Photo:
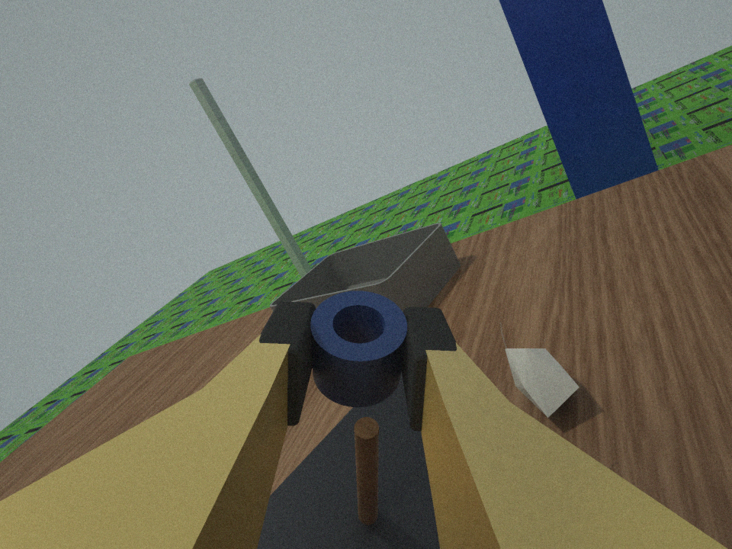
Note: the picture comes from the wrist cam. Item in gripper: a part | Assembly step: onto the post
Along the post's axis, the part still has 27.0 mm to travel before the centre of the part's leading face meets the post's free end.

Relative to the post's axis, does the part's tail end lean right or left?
right

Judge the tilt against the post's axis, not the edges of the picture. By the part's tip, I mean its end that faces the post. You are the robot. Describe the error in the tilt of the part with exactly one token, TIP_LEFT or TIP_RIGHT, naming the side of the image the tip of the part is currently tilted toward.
TIP_LEFT

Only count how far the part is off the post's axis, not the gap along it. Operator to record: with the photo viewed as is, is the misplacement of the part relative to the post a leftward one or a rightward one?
Leftward

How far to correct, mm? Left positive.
-2.3 mm

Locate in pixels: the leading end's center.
(356,370)

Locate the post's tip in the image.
(366,427)

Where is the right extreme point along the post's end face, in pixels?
(378,427)

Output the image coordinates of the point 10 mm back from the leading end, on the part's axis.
(358,344)

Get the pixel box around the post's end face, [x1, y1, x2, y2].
[354, 417, 378, 438]

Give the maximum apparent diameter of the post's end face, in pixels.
25

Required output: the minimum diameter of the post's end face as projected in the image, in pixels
22

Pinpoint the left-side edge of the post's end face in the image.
(354,428)

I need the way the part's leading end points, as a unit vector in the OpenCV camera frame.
[-0.04, 0.75, 0.66]

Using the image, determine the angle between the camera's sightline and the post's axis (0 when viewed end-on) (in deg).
32

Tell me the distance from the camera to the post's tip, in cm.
15.6 cm

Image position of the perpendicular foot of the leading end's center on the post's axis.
(365,369)

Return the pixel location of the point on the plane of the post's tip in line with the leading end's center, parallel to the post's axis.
(358,428)

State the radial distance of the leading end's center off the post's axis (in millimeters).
2.3
